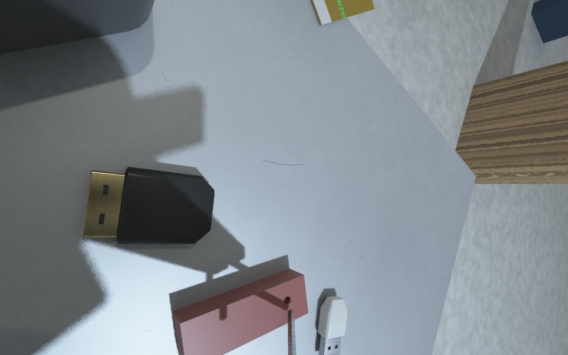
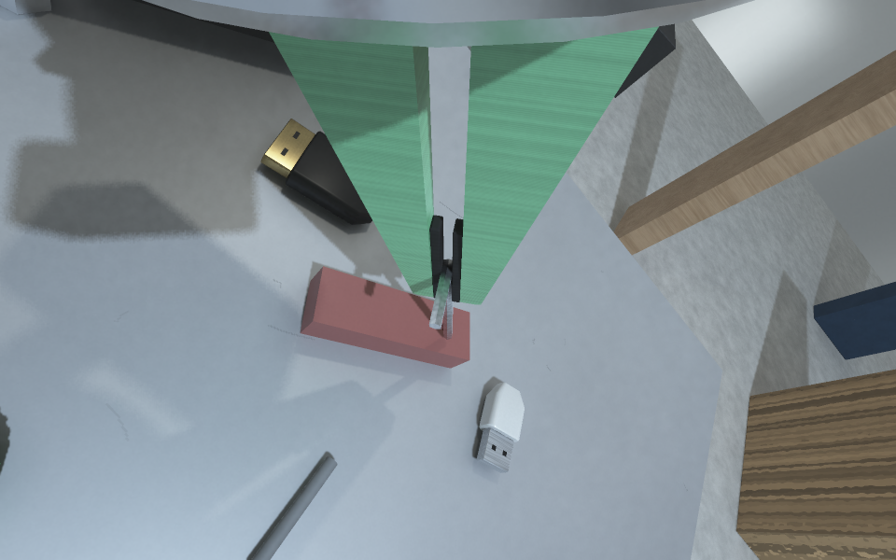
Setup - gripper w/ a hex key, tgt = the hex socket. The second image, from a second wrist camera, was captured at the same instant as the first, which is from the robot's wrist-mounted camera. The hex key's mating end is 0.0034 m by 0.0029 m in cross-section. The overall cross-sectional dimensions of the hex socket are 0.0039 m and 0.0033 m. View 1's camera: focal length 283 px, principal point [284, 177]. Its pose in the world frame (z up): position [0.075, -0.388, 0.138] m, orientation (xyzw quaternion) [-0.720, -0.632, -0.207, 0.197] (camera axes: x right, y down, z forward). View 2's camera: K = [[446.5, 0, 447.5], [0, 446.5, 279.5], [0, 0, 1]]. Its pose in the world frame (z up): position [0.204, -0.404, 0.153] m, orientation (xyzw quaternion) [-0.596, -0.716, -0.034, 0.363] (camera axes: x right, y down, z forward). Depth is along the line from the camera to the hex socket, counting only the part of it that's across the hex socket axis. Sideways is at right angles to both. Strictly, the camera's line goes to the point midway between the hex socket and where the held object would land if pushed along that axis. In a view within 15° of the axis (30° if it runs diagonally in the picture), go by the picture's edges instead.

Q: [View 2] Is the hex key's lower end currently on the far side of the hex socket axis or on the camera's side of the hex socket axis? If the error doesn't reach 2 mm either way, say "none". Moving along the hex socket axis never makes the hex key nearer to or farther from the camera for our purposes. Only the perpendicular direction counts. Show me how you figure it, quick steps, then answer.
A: View 2: tip at [448, 335], hex socket at [445, 326]
View 1: tip at [290, 312], hex socket at [287, 300]
Let g be the gap along the axis, d the offset away from view 2's camera, and s the offset downward in view 2
s ≈ 3.2 mm
In view 2 it looks -0.8 mm out along the axis: 0.63 g + 0.77 d - 0.01 s = -0.8
In view 1 it looks 3.7 mm across the axis (down is positive): -0.99 d + 0.17 s = 3.7
Solving: g = 2.7 mm, d = -3.2 mm
Answer: Camera's side
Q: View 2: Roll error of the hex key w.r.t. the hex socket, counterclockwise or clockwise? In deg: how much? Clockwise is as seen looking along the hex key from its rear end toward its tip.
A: Unclear from this view: somewhere between 32 degrees clockwise and 0 degrees. I'd look again from closer, or from another side.
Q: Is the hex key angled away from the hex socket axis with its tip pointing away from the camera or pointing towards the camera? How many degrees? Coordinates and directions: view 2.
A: Away, 28 degrees
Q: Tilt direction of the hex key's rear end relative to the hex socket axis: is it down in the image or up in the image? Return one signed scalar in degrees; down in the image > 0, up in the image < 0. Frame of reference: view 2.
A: -19
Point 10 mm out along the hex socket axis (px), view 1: [300, 308]
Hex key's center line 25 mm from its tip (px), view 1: [291, 347]
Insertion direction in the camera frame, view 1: [-0.55, 0.02, 0.84]
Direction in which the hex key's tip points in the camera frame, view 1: [0.01, -0.05, 1.00]
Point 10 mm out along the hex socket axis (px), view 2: [461, 318]
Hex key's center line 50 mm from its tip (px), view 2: [448, 265]
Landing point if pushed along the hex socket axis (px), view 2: [443, 337]
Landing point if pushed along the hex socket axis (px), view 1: [287, 310]
